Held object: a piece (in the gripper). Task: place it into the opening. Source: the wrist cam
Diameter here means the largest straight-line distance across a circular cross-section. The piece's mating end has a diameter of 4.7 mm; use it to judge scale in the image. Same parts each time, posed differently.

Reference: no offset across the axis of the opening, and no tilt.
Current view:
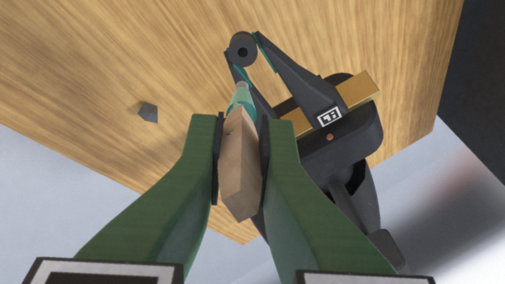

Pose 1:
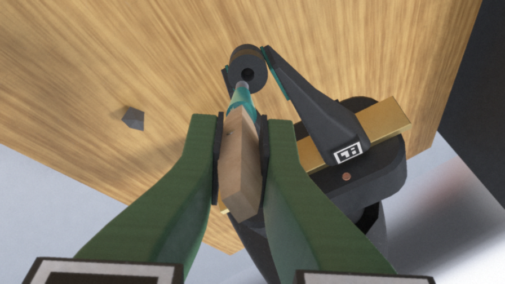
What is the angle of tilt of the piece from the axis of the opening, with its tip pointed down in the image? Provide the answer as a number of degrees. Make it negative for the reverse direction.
0
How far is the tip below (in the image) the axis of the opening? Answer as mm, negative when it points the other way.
+2
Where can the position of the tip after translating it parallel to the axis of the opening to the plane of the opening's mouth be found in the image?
(242, 80)
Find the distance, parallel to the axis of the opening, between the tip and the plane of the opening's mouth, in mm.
Can't tell exactly when looking along the axis: roughly 7 to 22 mm. A side view would settle it.

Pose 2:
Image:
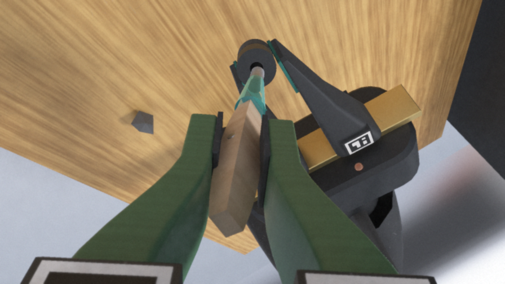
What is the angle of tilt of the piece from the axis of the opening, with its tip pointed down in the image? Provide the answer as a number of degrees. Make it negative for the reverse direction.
-7
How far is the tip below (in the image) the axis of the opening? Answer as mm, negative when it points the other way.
-2
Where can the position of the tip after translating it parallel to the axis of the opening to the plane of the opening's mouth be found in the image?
(256, 64)
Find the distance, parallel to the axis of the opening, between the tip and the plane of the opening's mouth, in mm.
Can't tell exactly when looking along the axis: roughly 10 to 25 mm. A side view would settle it.

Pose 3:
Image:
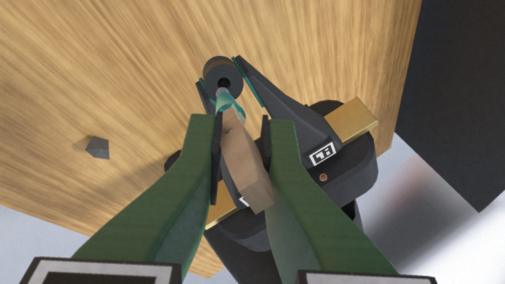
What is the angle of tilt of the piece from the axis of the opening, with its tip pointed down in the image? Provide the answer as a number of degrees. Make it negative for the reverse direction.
0
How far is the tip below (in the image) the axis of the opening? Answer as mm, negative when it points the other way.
+1
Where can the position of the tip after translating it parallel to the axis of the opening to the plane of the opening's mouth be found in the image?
(220, 86)
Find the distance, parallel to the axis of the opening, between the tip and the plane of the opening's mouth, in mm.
Can't tell exactly when looking along the axis: roughly 9 to 25 mm. A side view would settle it.
